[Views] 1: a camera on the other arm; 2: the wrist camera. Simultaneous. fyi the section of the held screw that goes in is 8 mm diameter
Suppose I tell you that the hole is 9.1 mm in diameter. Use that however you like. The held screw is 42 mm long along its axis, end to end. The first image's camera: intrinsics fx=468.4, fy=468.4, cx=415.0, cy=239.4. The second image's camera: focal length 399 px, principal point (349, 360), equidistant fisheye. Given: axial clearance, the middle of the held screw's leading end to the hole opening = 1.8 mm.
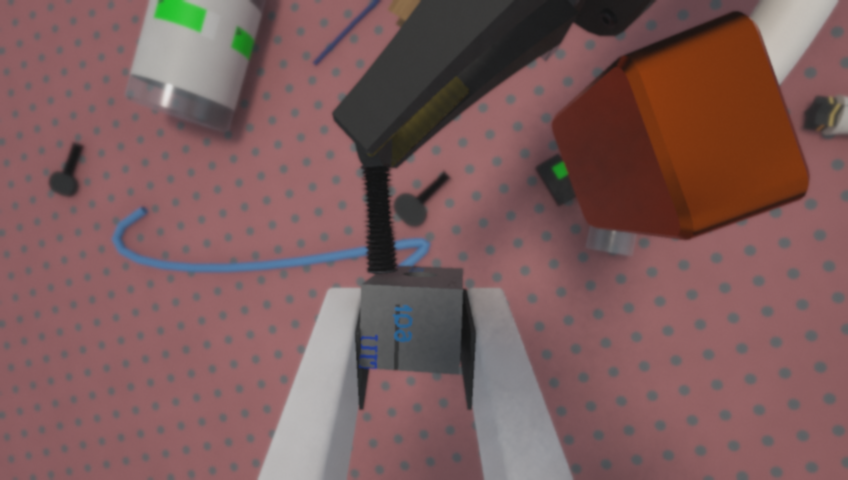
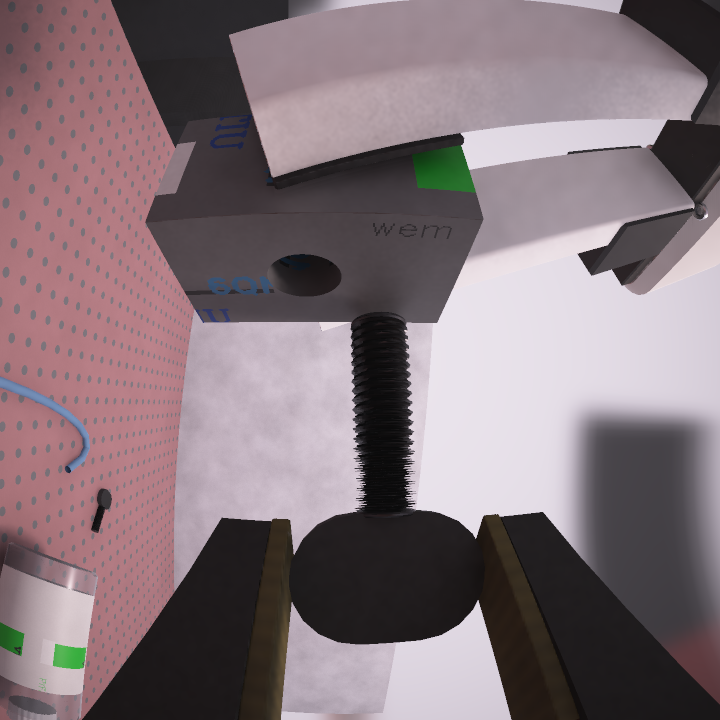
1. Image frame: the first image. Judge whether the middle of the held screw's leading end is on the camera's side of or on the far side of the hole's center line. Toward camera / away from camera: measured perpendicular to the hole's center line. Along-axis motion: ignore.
camera's side

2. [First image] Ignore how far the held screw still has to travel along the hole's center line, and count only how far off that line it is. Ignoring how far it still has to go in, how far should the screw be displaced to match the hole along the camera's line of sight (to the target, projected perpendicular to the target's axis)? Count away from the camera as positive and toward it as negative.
+8.6 mm

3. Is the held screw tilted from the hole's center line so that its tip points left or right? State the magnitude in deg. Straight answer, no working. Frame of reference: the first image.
5° right

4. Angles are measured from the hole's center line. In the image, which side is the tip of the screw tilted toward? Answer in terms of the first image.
Right

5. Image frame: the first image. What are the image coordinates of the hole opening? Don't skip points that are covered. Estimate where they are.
(420, 274)

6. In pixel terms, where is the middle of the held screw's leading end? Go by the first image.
(382, 271)

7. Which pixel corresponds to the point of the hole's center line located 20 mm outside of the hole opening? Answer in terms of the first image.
(422, 198)

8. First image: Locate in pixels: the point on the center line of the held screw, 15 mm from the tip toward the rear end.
(378, 210)

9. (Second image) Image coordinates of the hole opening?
(304, 277)

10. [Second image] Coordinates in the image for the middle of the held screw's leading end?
(378, 322)

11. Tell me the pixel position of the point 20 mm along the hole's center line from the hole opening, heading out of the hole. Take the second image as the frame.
(297, 440)

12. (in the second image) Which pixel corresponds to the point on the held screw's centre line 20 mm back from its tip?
(384, 469)

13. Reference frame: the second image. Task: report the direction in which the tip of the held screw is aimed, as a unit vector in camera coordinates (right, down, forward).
[-0.02, -0.95, 0.31]

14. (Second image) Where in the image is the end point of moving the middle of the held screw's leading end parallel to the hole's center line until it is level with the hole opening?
(378, 311)

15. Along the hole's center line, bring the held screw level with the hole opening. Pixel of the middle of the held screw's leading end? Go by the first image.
(382, 278)

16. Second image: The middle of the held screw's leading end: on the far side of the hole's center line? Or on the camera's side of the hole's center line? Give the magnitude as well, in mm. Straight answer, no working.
8.6 mm to the far side

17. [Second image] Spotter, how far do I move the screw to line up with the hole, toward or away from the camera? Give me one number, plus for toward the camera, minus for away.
+8.6 mm
